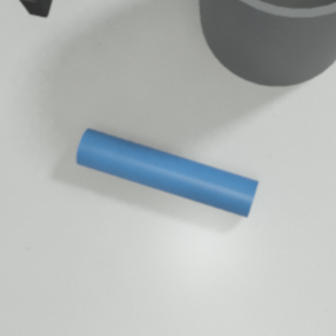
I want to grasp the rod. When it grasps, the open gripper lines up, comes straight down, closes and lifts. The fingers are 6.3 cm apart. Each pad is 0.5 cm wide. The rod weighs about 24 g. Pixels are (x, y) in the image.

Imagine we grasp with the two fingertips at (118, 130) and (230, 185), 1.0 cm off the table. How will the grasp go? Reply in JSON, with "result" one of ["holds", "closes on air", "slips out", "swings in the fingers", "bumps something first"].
{"result": "bumps something first"}
